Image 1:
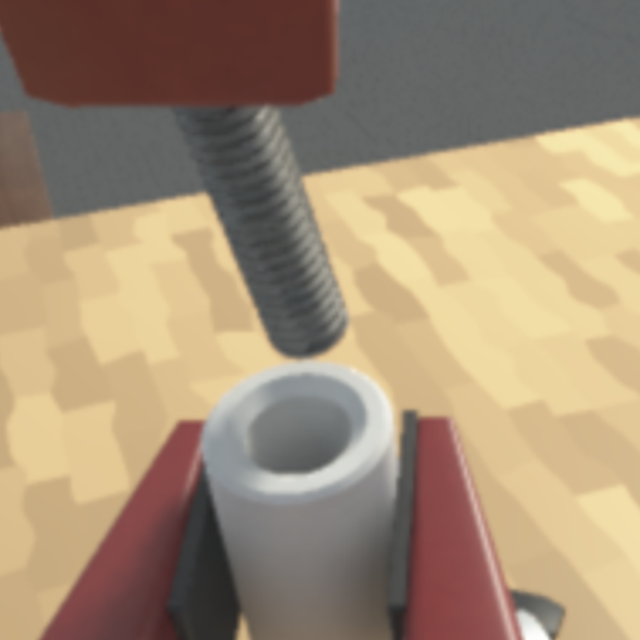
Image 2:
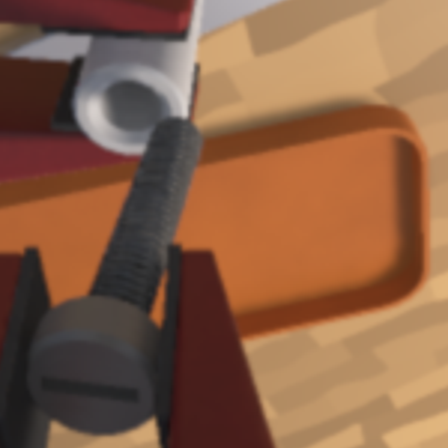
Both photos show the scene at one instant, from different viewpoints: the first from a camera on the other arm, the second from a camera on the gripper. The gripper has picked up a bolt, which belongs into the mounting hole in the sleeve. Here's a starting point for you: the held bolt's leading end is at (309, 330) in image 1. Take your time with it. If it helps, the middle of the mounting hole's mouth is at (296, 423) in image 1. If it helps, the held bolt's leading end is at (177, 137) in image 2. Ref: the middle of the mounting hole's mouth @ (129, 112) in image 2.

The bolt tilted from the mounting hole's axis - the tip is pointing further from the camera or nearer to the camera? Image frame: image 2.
Further
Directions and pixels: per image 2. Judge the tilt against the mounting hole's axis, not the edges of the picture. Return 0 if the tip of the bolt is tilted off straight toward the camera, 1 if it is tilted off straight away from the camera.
1
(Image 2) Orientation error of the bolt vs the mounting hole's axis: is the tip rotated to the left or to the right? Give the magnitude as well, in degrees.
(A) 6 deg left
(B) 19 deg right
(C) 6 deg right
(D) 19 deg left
C
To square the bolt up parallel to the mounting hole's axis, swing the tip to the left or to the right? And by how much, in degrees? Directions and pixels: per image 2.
Left, 6 deg
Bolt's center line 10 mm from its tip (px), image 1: (262, 204)
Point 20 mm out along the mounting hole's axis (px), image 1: (244, 127)
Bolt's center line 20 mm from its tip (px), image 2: (129, 274)
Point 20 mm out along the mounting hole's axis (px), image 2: (97, 267)
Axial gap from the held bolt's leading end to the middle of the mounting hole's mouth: 2.8 mm
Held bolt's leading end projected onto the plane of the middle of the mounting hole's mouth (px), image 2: (180, 119)
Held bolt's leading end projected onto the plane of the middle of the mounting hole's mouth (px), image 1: (315, 364)
